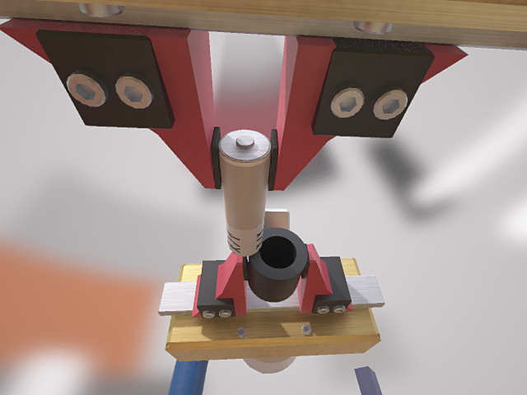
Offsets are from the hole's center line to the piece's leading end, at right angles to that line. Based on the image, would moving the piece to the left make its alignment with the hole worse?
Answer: Yes
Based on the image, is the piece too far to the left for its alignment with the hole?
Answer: Yes
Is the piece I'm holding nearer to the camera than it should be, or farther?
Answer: It's farther than it should be.
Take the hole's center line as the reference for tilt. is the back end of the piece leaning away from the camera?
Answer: no
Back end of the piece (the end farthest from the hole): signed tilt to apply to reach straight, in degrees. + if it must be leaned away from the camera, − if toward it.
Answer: 2°
